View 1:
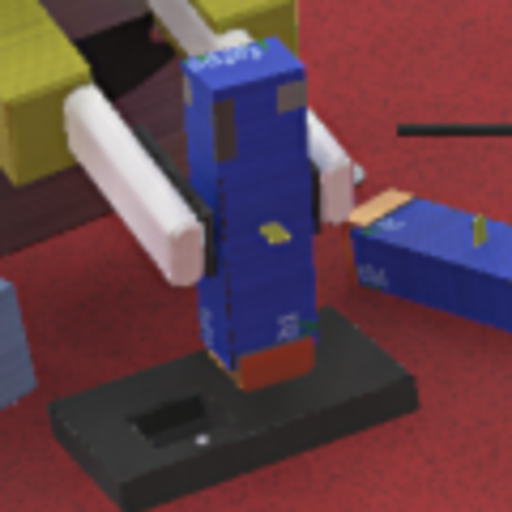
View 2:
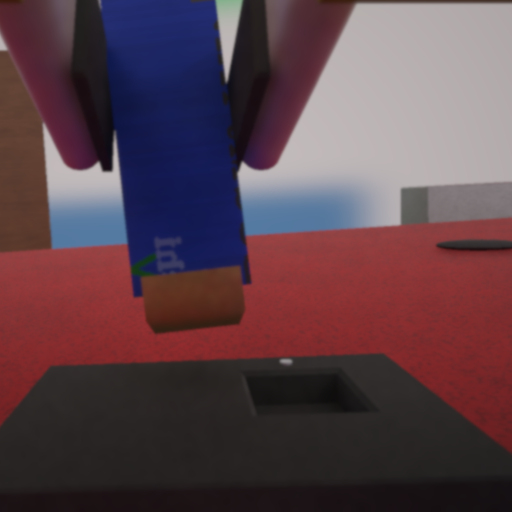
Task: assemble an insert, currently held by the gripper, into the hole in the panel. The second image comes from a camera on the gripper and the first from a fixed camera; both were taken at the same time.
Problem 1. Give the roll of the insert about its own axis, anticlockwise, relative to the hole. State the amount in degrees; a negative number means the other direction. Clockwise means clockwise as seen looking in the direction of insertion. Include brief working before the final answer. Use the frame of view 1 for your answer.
Across its tip, its midline runs from (230, 376) to (291, 357)
Matched to the hole, that would run from (229, 376) to (291, 358)
So it's rolled about 2° anticlockwise
So: 2

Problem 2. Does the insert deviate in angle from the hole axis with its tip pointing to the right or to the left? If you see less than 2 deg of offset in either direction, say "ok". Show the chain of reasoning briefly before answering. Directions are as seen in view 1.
Tip at (260, 367)
50 mm back along its center line: (248, 138)
If it were straight, that would be at (214, 129)
The difference has a component of 30.4 px to the right
At about 5.58 px/mm, that's 30.4 / 5.58 = 5.4 mm
Its tail end leans asin(5.4 / 50) = 6° that way, so its tip points to the left
So: Left

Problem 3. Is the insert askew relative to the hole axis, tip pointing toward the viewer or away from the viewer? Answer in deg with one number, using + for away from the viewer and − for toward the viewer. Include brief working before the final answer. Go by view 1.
If it were straight, the insert would be seen about 62° from end-on
It's seen about 56° from end-on
Its tail end leans 62 - 56 = 6° toward the viewer, so its tip points away from the viewer
So: 6
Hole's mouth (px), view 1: (179, 418)
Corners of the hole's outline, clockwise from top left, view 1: (127, 416), (200, 390), (232, 420), (157, 447)
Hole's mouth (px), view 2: (301, 388)
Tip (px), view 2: (195, 324)
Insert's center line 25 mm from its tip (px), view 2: (177, 174)
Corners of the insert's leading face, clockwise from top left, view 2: (159, 324), (230, 315), (239, 324), (155, 334)
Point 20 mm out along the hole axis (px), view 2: (297, 256)
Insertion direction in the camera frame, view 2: [0.05, 1.00, 0.08]
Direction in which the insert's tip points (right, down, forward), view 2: [0.12, 0.99, -0.06]
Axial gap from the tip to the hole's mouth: 8.6 mm
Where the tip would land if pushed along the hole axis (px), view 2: (198, 374)
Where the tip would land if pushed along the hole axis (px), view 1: (268, 406)
